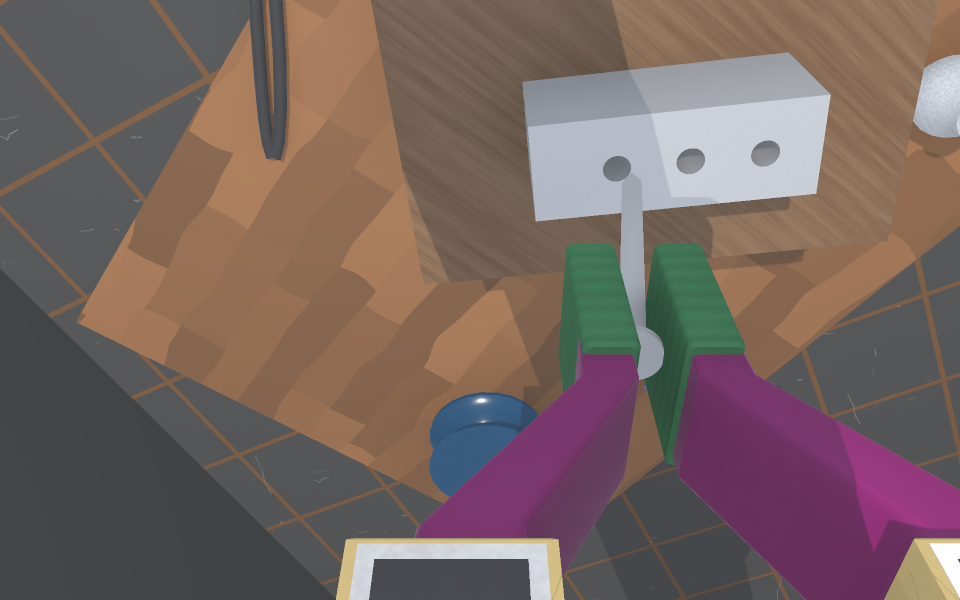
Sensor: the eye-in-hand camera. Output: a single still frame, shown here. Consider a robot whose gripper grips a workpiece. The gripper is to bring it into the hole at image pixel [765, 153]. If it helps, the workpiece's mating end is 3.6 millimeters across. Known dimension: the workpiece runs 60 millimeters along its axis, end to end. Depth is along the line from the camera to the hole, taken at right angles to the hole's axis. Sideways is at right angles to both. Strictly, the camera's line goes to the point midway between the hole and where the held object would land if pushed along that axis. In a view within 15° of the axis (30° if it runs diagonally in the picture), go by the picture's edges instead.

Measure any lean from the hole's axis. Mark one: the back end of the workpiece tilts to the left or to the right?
left

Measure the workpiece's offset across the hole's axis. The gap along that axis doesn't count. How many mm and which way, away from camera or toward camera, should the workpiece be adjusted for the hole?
17.0 mm away from the camera.

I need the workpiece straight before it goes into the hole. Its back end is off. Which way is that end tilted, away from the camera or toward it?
Toward the camera.

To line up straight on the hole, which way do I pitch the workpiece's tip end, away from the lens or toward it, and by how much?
Toward the lens, 8°

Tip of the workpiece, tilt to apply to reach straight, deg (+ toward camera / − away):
8°

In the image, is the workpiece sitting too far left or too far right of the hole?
Left

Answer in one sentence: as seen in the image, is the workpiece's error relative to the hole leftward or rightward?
Its error is leftward.
